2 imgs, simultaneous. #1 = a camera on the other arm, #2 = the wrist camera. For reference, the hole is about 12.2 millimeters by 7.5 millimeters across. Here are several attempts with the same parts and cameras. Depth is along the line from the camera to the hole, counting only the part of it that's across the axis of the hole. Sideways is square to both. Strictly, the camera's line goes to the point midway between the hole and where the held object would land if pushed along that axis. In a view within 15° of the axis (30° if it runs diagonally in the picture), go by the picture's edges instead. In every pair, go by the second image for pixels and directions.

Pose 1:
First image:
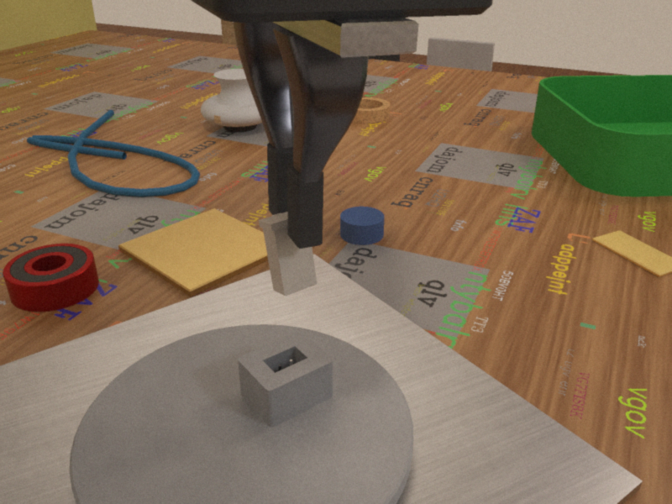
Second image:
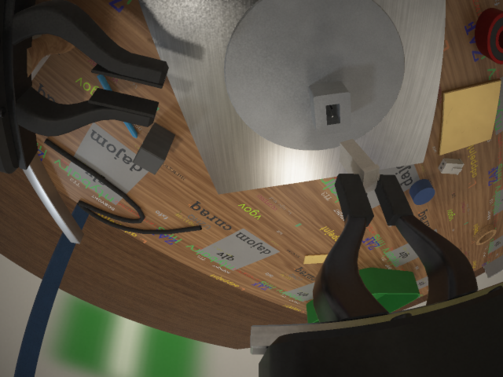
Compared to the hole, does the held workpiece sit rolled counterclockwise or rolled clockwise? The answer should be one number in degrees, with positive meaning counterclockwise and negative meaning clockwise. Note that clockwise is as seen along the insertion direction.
-1
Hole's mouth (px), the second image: [333, 114]
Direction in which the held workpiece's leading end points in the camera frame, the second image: [-0.21, -0.65, 0.73]

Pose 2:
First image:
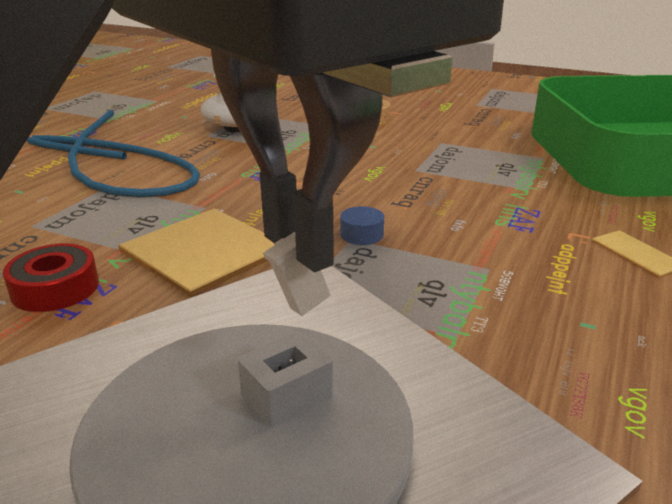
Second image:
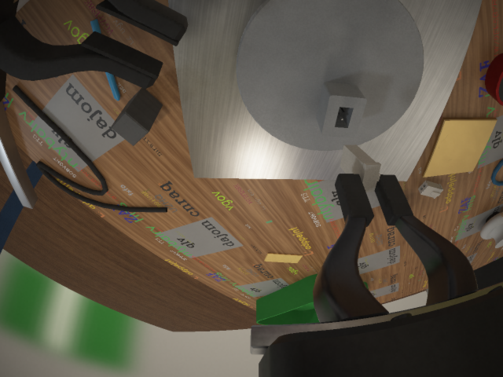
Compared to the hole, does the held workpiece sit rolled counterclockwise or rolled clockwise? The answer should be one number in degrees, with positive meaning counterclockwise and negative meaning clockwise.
0
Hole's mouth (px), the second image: [343, 117]
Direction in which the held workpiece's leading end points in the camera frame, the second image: [-0.13, -0.51, 0.85]
